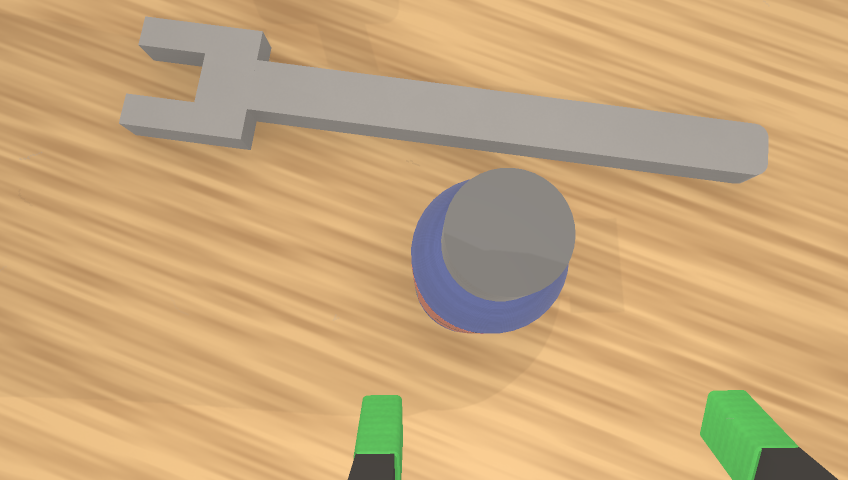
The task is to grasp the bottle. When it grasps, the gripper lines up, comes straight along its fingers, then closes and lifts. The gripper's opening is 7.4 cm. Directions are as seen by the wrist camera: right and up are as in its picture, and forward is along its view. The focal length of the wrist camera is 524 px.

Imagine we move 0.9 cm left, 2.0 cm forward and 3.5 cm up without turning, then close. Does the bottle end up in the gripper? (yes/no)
yes

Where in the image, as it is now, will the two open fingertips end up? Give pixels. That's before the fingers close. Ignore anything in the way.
(372, 270) and (631, 267)

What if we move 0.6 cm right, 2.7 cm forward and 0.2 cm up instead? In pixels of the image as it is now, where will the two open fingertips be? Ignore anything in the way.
(425, 381) and (673, 378)

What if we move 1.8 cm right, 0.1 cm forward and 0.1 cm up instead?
(475, 410) and (773, 406)

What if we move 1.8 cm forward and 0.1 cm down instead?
(405, 399) and (669, 395)

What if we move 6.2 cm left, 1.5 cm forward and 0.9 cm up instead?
(177, 364) and (446, 360)
